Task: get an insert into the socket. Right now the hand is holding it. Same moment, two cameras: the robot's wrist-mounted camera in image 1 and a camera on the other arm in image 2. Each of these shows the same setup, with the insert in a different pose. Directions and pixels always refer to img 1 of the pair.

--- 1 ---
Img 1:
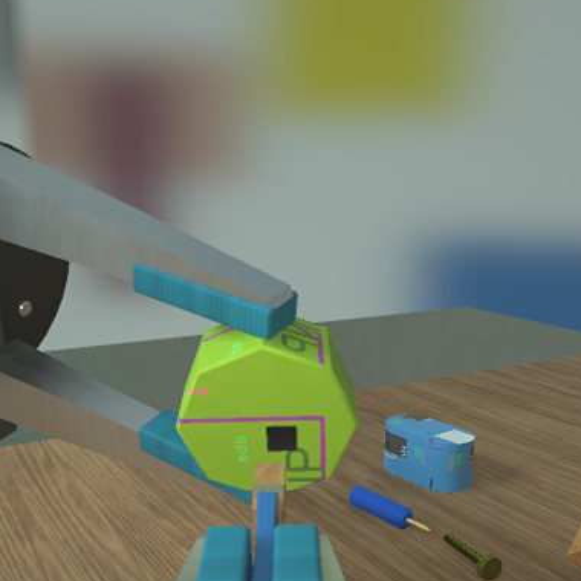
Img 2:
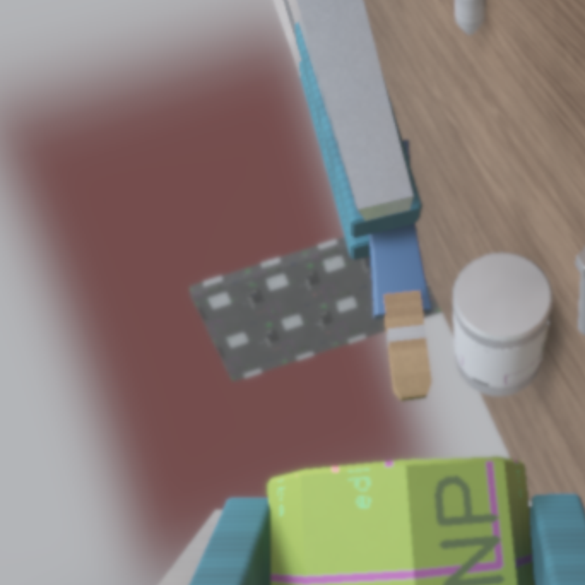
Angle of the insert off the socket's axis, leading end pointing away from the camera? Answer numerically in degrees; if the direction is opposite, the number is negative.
3

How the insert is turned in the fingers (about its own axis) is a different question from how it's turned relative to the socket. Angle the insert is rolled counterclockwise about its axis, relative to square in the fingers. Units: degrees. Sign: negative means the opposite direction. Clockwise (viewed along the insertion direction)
0

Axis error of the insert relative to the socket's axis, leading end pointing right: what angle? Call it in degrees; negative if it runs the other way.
1

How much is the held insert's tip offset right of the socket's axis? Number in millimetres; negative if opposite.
-2.2
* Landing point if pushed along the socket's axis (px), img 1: (272, 440)
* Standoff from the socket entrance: 11.1 mm

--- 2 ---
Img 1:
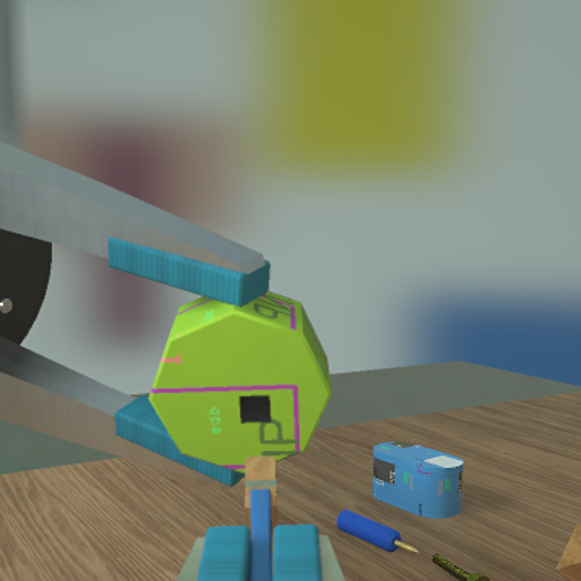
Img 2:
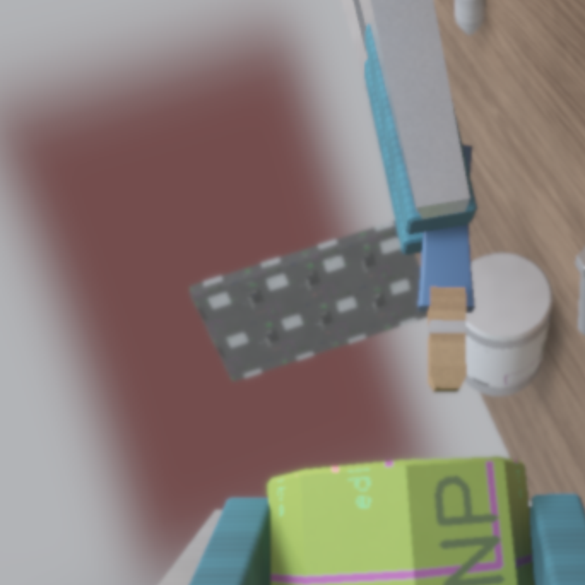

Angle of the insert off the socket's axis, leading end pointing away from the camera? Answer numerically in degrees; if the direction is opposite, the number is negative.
-5

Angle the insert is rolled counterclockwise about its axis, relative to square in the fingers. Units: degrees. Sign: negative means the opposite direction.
0

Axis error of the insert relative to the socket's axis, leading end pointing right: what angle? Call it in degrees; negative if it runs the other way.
-2

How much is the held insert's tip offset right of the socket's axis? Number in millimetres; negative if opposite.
1.9
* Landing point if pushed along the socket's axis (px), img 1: (262, 434)
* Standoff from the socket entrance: 12.5 mm

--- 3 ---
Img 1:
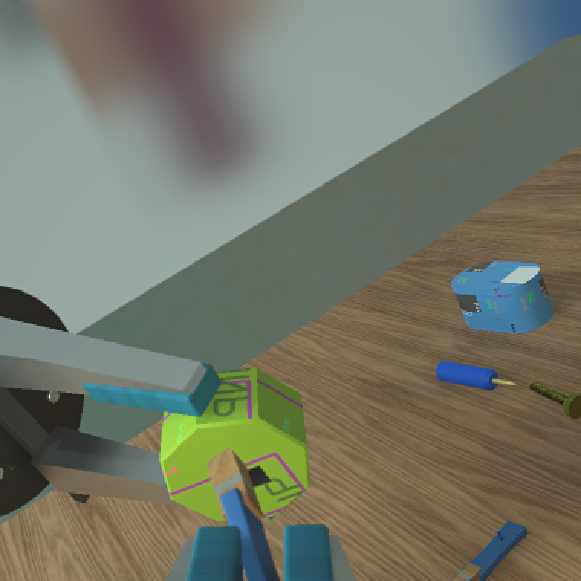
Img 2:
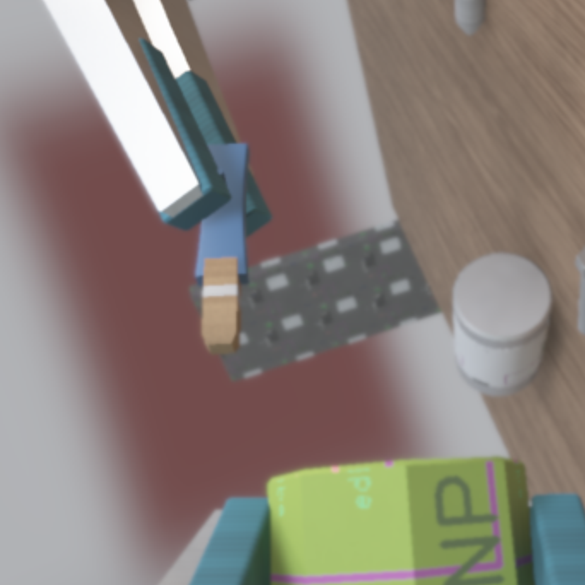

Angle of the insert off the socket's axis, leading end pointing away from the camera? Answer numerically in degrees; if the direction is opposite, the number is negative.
6

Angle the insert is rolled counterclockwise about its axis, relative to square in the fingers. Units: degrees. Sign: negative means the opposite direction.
26

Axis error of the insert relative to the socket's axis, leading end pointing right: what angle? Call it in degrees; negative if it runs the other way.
-12

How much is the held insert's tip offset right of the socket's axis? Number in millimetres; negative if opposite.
-6.6
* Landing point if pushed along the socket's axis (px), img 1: (224, 383)
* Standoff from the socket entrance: 23.8 mm

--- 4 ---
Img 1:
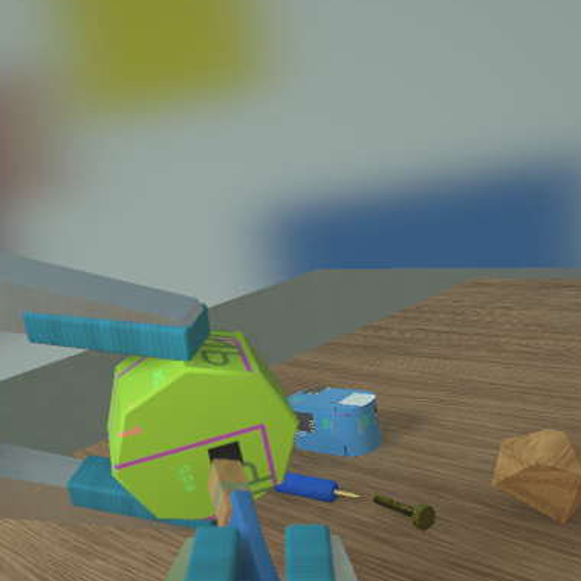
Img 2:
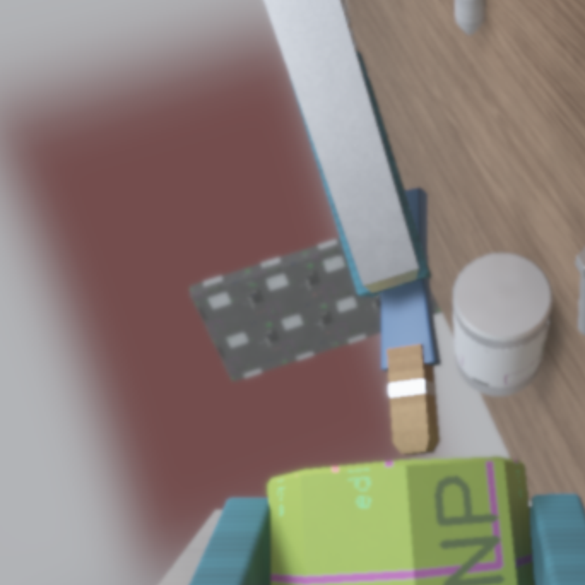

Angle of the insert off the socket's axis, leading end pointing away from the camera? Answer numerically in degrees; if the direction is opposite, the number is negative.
0

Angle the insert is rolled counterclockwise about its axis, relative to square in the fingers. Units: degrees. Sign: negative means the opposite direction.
-17

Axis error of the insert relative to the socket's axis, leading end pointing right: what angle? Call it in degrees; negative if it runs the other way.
0

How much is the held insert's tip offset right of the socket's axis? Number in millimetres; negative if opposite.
-1.4
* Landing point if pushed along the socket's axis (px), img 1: (220, 461)
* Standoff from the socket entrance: 2.3 mm
